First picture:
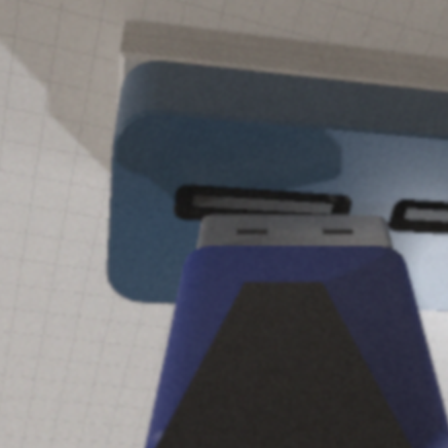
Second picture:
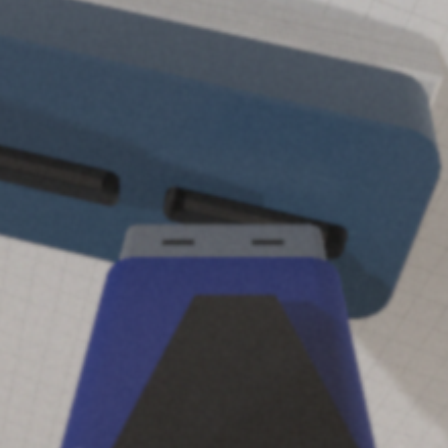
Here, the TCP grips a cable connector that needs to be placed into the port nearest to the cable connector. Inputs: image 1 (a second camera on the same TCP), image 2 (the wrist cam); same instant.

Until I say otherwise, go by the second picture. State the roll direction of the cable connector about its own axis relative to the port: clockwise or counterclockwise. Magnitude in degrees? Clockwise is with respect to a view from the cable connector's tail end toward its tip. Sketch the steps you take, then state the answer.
Across its tip, its midline runs from (127, 241) to (320, 241)
Matched to the port, that would run from (127, 228) to (317, 255)
So it's rolled about 10° counterclockwise
Answer: counterclockwise, 10°
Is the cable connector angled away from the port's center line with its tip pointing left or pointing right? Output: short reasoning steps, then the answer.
Tip at (223, 241)
10 mm back along its center line: (222, 279)
If it were straight, that would be at (212, 279)
The difference has a component of 10.1 px right
At about 6.47 px/mm, that's 10.1 / 6.47 = 1.6 mm
Its tail end leans asin(1.6 / 10) = 9° that way, so its tip points left
Answer: left
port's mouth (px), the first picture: (264, 207)
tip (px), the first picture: (294, 231)
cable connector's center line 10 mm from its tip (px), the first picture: (295, 267)
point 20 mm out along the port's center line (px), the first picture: (282, 274)
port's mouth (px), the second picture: (254, 223)
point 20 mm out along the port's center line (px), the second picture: (235, 296)
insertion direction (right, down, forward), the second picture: [0.16, -0.51, 0.84]
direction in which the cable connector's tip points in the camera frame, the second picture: [0.00, -0.51, 0.86]
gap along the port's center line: 7.5 mm
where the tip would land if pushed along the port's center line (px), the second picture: (231, 217)
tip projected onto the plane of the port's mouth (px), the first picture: (287, 208)
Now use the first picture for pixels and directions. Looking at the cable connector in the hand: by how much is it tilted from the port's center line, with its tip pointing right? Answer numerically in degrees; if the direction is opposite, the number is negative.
9
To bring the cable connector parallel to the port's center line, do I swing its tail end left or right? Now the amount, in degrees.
right, 9°
